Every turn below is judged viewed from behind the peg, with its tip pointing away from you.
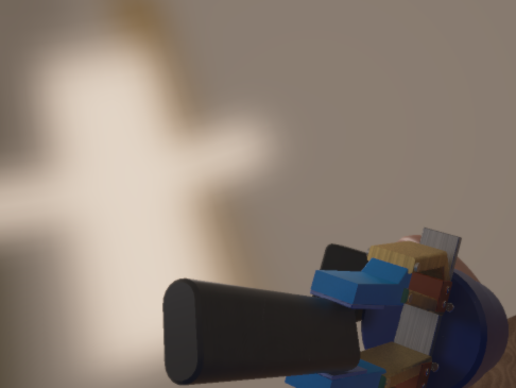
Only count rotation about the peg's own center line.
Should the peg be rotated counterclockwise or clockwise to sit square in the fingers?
counterclockwise
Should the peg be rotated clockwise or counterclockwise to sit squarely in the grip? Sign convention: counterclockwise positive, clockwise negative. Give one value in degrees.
27
